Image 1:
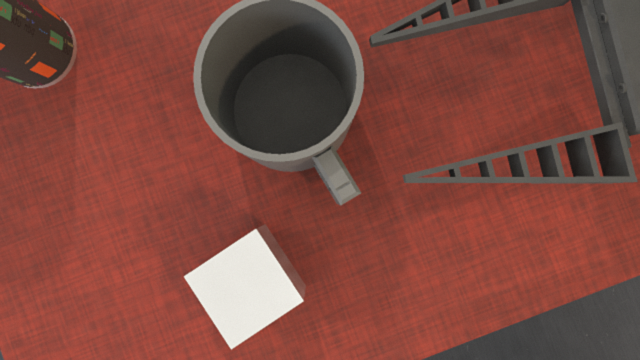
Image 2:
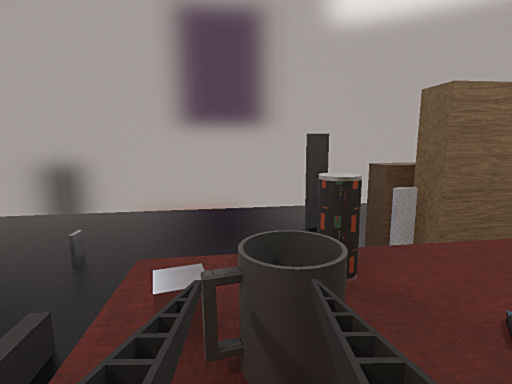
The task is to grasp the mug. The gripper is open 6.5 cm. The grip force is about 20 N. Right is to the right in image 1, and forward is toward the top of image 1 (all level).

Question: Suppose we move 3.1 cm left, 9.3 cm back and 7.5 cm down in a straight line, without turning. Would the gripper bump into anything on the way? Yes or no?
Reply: Yes
